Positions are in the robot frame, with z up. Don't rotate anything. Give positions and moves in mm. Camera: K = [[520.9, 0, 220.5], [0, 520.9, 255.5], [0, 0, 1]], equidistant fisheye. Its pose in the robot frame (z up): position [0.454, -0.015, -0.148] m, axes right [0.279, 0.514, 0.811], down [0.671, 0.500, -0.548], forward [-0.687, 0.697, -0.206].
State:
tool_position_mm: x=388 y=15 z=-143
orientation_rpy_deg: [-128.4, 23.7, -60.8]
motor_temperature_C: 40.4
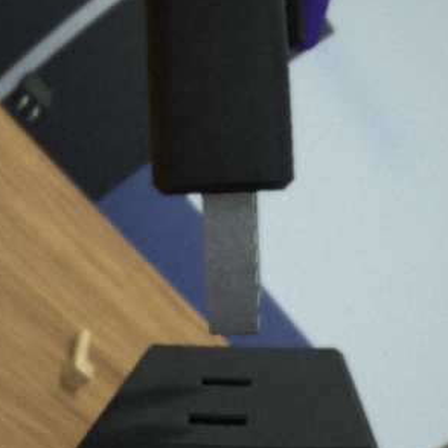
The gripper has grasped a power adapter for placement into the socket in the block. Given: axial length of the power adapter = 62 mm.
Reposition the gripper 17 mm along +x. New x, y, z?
x=405 y=15 z=-143
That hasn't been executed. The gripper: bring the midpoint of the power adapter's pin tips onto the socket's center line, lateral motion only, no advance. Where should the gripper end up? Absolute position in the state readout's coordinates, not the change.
x=390 y=11 z=-144
